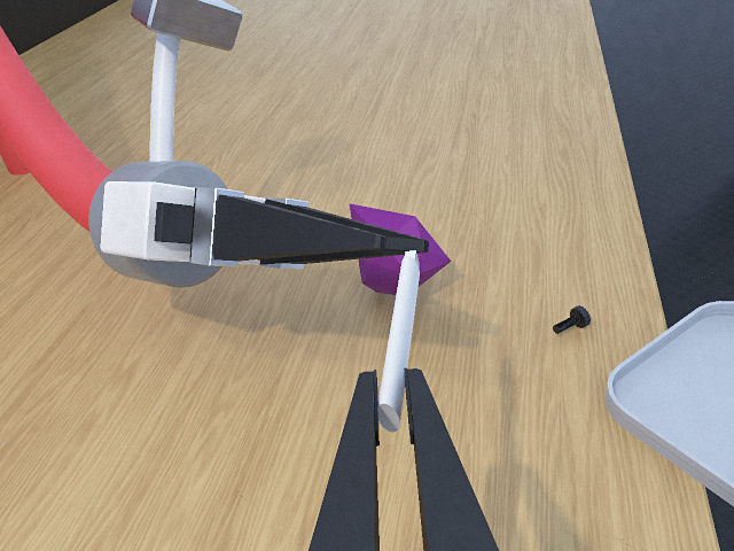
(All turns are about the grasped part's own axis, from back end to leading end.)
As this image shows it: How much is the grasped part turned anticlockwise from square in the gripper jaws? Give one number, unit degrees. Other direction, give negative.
11

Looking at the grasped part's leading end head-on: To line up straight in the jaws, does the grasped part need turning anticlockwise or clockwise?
anticlockwise

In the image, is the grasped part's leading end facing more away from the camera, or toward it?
away
